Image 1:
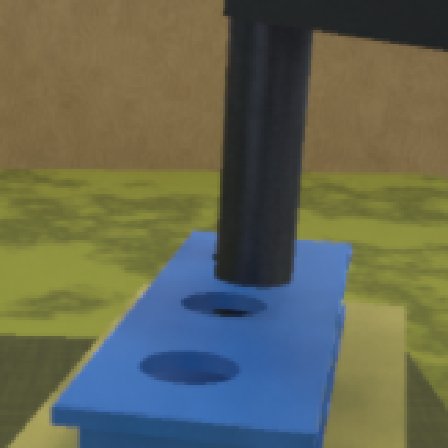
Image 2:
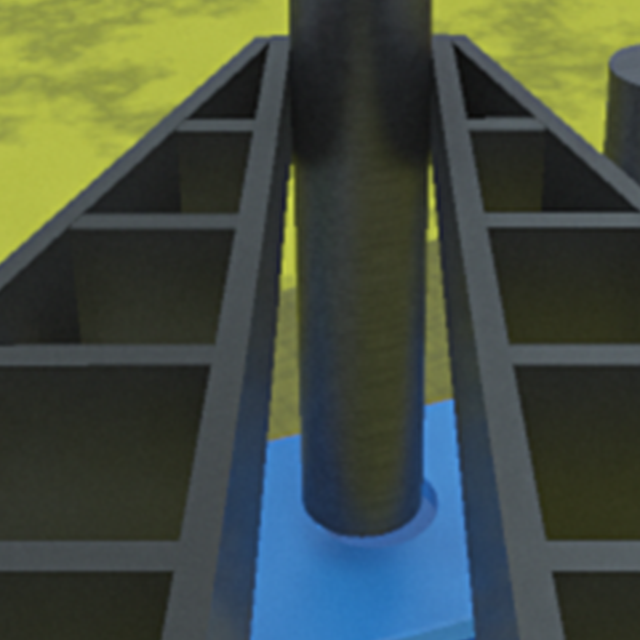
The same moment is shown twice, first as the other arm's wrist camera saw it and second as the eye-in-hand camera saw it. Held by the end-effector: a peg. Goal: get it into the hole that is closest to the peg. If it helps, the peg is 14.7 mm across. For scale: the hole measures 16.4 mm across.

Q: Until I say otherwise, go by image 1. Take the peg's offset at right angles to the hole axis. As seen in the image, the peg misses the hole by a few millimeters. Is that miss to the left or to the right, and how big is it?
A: To the right, 5.3 mm
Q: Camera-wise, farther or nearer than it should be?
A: Nearer
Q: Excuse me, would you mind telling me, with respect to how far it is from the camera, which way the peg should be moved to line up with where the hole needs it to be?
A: Farther from the camera
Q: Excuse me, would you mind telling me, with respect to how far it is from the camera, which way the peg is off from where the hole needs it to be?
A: Too near the camera
